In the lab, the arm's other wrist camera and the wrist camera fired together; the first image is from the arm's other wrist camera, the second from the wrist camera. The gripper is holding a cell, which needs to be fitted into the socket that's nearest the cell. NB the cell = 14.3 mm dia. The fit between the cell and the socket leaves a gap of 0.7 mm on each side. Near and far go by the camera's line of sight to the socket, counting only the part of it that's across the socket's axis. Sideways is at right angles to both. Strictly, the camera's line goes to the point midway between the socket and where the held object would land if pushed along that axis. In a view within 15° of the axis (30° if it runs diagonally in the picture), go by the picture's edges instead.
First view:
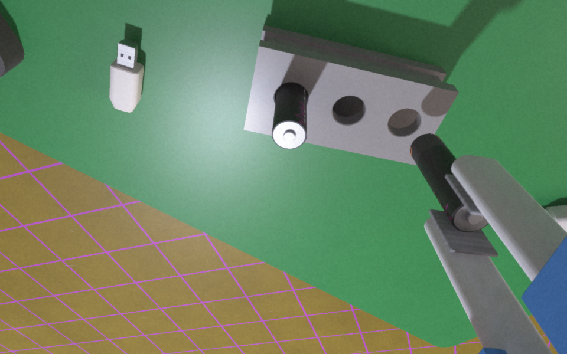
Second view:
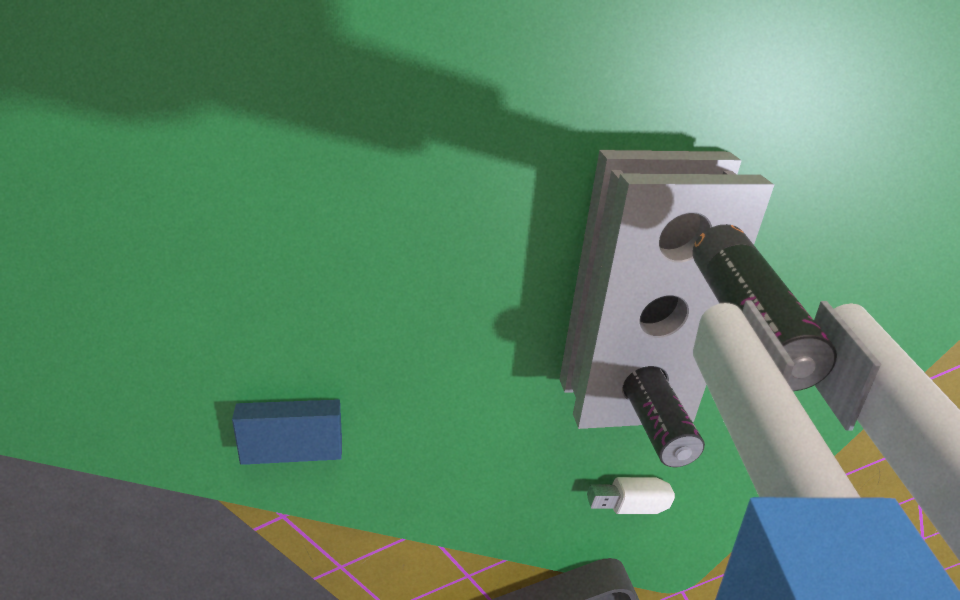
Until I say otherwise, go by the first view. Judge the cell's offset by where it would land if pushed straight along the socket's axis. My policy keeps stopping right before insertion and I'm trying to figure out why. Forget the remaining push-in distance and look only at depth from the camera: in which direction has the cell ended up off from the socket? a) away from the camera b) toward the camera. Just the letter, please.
a

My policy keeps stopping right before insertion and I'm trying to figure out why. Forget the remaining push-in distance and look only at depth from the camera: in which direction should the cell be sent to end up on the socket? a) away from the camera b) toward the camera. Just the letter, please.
b

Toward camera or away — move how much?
4.3 mm toward the camera.

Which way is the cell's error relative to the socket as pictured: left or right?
Right

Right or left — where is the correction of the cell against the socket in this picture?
Left

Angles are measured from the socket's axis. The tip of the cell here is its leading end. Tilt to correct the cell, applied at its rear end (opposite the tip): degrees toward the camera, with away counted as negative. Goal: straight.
-6°

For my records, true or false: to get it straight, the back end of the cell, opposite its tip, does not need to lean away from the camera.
False

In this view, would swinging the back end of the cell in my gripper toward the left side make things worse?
No
